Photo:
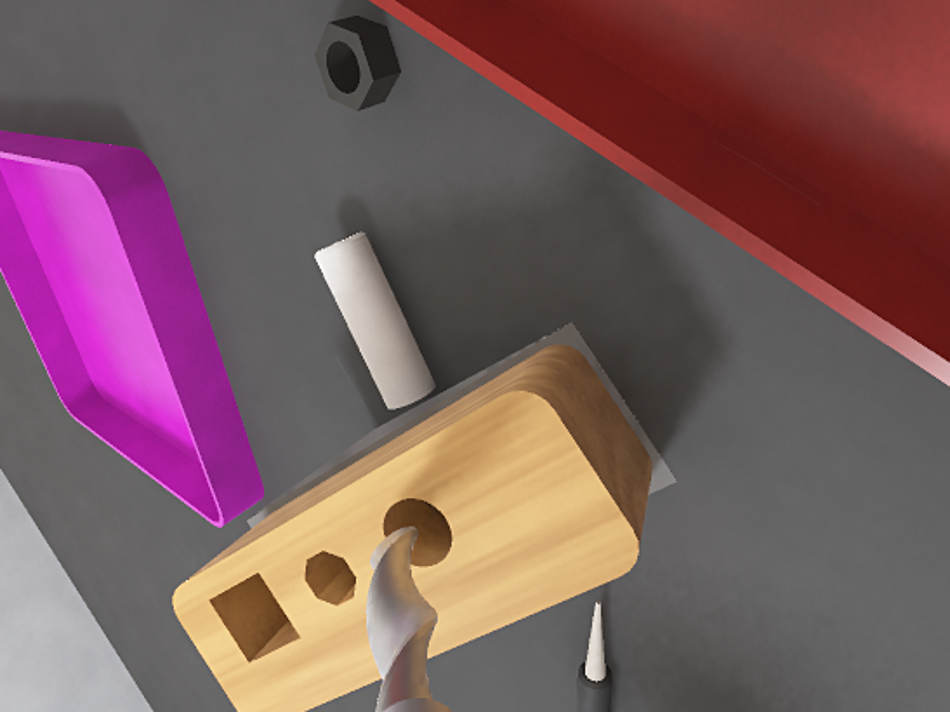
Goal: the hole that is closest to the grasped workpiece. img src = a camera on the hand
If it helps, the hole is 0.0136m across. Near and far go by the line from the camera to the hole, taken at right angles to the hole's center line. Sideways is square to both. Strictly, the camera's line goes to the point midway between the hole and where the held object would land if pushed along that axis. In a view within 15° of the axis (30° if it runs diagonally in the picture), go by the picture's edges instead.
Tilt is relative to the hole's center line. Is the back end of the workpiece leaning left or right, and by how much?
Right, 21°
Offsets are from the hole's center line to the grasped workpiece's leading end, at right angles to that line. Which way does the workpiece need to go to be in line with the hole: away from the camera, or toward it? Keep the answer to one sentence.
It needs to go toward the camera.
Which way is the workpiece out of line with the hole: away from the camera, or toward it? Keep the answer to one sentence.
It is out of line away from the camera.
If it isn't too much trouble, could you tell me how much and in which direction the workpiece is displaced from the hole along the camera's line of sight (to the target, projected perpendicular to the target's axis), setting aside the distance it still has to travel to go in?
2 mm away from the camera
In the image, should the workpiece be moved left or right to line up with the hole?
Right
